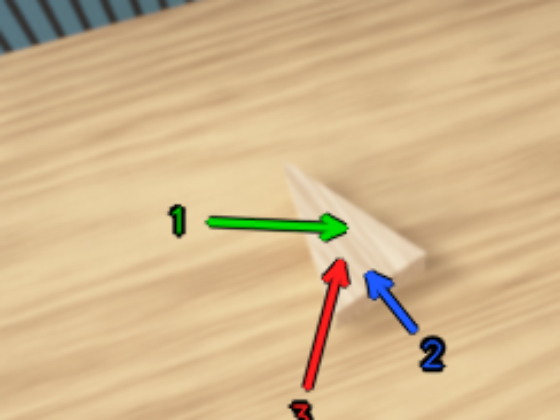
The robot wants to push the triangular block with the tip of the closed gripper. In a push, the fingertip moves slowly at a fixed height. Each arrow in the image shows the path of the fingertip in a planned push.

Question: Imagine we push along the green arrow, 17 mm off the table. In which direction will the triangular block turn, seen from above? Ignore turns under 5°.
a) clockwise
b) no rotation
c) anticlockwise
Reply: a
